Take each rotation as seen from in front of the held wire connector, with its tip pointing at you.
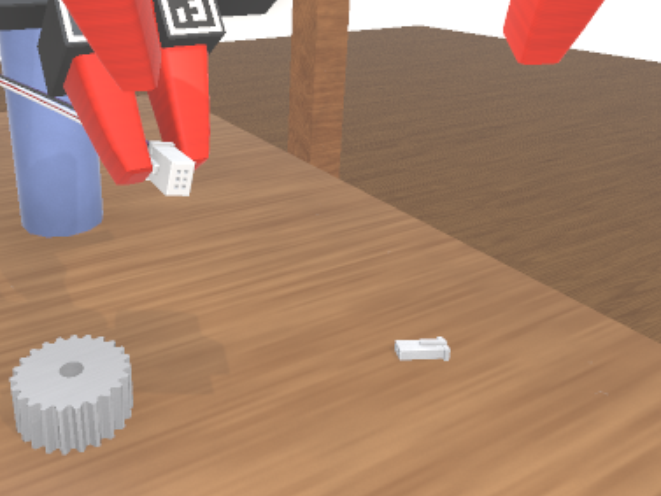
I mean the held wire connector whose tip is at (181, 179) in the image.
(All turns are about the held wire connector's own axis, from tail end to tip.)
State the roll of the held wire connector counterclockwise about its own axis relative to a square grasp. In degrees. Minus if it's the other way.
-11
